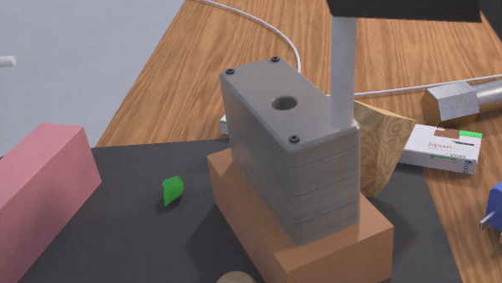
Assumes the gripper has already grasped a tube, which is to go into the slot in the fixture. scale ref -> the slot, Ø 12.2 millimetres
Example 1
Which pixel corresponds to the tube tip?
(341, 124)
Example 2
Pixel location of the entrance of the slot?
(283, 102)
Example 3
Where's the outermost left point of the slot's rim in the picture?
(270, 103)
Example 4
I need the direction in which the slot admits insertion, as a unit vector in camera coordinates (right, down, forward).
[0.04, 0.81, 0.59]
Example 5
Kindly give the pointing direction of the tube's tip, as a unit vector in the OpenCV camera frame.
[0.00, 0.84, 0.54]
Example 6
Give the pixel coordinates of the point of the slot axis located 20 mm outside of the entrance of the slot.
(280, 63)
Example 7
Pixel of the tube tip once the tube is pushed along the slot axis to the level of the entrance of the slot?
(341, 140)
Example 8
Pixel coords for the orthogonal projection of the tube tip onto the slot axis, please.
(282, 87)
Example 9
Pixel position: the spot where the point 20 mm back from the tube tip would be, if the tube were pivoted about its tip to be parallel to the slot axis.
(340, 80)
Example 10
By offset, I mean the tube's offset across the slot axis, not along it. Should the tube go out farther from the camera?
Yes
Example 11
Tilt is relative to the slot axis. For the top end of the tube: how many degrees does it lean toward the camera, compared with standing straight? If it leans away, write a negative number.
-3°
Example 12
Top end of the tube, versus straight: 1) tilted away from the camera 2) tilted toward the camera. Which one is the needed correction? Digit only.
2
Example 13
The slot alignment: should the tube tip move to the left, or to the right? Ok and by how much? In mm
Left, 24.1 mm
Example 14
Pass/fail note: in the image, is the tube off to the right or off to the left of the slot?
Off to the right
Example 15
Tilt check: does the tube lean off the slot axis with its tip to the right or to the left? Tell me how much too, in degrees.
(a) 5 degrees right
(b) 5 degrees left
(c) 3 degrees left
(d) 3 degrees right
c
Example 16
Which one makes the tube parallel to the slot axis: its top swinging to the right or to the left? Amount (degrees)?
Left, 3 degrees
